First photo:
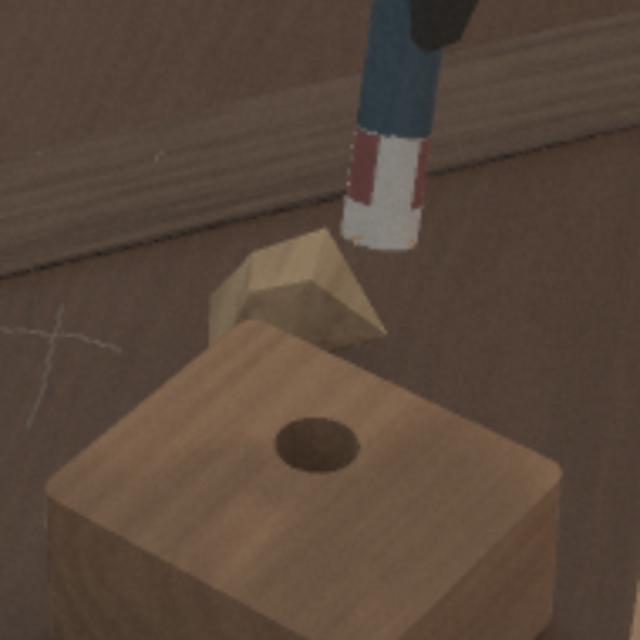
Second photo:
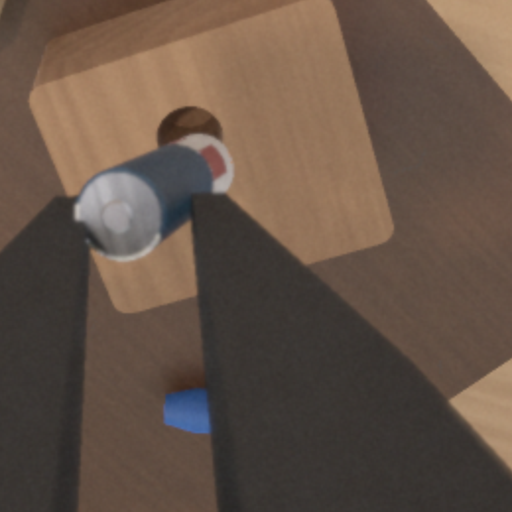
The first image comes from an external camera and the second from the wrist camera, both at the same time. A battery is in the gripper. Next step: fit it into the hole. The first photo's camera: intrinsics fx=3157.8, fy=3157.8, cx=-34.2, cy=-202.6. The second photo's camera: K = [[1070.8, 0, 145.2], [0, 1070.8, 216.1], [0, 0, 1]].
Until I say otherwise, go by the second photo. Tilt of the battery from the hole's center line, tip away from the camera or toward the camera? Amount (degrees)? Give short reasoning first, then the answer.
Tip at (199, 168)
30 mm back along its center line: (150, 197)
If it were straight, that would be at (204, 270)
The difference has a component of 66.6 px toward the camera
At about 7.08 px/mm, that's 66.6 / 7.08 = 9.4 mm
Its tail end leans asin(9.4 / 30) = 18° that way, so its tip points away from the camera
Final answer: Away, 18 degrees
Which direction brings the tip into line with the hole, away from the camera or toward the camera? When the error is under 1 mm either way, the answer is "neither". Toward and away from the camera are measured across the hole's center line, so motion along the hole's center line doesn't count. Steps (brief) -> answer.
The second photo: tip at (199, 168), hole at (189, 137)
The first photo: tip at (378, 241), hole at (316, 445)
Let g be the gap along the axis, d the offset away from the second photo's camera, and s the offset to the right in the second photo
s ≈ 1.4 mm
In the second photo it looks 4.7 mm out along the axis: 0.4 g + 0.92 d - 0.01 s = 4.7
In the first photo it looks 28.1 mm out along the axis: 0.76 g - 0.41 d - 0.5 s = 28.1
Solving: g = 32.9 mm, d = -9.2 mm
Final answer: Away
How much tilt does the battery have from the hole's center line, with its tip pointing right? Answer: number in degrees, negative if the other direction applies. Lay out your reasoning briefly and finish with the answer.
Tip at (199, 168)
30 mm back along its center line: (150, 197)
If it were straight, that would be at (204, 270)
The difference has a component of 50.9 px left
At about 8.06 px/mm, that's 50.9 / 8.06 = 6.3 mm
Its tail end leans asin(6.3 / 30) = 12° that way, so its tip points right
Final answer: 12
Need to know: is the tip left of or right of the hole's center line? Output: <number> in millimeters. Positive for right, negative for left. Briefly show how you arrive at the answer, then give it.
Tip at (199, 168), hole at (189, 137)
Gap along the axis ≈ 32.9 mm
Pushed straight in, it lands at (195, 90)
Its miss has a component of 7.7 px right
Scale that way ≈ 5.59 px/mm
Offset = 7.7 / 5.59 = 1.4 mm
Final answer: 1.4
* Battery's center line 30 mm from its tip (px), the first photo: (407, 30)
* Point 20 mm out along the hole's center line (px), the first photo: (319, 333)
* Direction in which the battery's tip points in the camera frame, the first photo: [-0.11, 0.98, 0.14]
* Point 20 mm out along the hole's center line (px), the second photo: (191, 185)
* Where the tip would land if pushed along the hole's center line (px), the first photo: (372, 426)
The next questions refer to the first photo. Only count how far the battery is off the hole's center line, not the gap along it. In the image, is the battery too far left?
No
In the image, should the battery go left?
Yes
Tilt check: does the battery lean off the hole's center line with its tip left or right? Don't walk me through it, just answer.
Left
